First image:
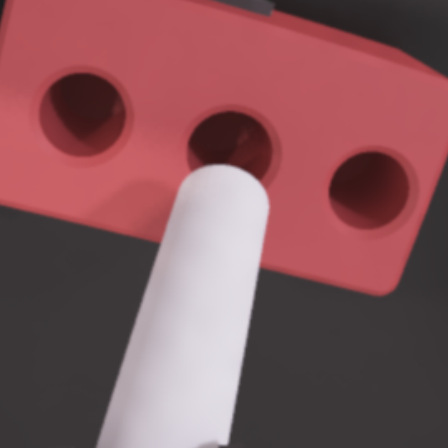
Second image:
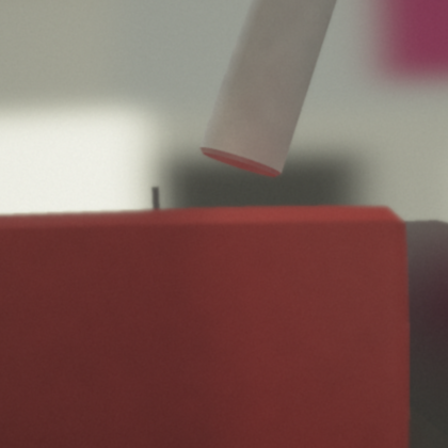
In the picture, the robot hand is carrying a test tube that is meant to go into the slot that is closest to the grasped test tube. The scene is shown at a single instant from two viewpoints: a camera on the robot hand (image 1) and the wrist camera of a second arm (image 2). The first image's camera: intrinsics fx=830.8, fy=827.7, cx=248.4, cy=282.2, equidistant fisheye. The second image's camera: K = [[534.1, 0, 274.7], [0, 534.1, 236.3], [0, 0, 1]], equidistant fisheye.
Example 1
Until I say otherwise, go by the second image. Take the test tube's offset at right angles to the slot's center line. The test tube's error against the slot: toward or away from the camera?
Toward

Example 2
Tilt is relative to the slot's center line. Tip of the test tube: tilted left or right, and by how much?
Left by 19°

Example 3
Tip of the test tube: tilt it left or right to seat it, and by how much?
Right by 19°

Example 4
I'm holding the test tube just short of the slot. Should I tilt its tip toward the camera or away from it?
Toward the camera.

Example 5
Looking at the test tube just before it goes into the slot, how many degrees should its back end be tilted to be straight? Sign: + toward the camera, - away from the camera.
-7°
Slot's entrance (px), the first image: (230, 155)
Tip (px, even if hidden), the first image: (223, 201)
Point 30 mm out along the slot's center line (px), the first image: (240, 195)
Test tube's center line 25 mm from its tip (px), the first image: (205, 274)
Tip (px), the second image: (239, 164)
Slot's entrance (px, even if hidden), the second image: (213, 238)
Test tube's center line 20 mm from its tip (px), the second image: (265, 84)
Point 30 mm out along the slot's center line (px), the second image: (212, 111)
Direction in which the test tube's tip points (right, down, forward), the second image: [-0.30, 0.95, 0.02]
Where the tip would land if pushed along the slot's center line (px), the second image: (240, 237)
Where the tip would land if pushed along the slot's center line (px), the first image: (219, 178)
